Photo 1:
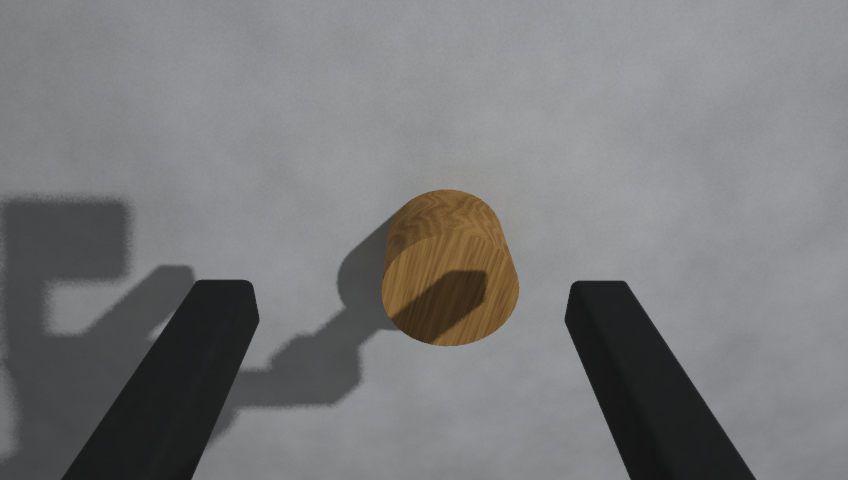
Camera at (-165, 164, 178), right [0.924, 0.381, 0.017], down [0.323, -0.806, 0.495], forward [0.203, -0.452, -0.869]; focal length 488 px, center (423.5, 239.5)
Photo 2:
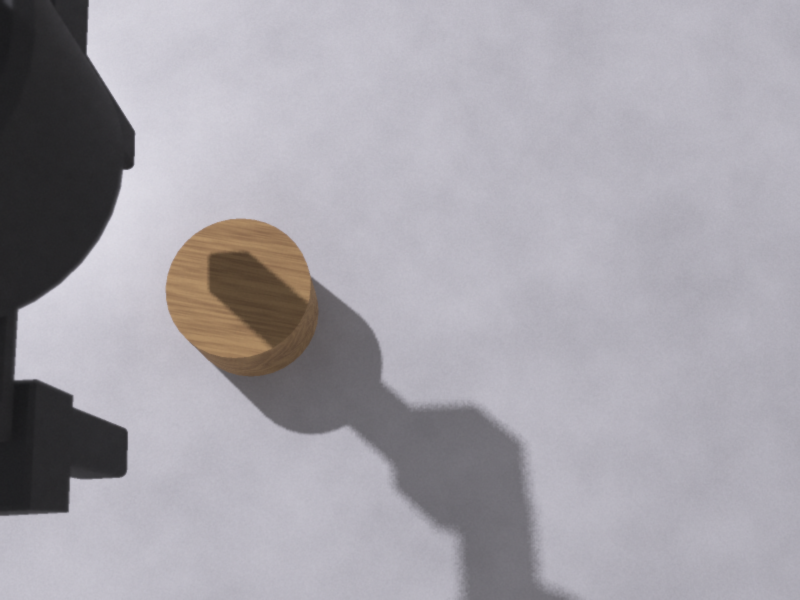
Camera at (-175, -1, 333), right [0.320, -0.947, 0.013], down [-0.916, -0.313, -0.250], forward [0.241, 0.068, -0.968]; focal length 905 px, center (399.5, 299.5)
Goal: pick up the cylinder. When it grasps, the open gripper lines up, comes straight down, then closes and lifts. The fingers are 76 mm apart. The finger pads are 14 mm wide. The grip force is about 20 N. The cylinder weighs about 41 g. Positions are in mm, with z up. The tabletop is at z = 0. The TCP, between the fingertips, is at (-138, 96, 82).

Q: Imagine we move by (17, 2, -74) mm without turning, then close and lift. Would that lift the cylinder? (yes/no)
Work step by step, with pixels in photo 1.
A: Open fingertips: (357, 194) and (556, 195)
Their height above the table: 8 mm
Way in: clear.
The fingers overlap it by 28 mm from their tips.
They meet a corner or a slope.
That's too steep for friction to hold.
Answer: no
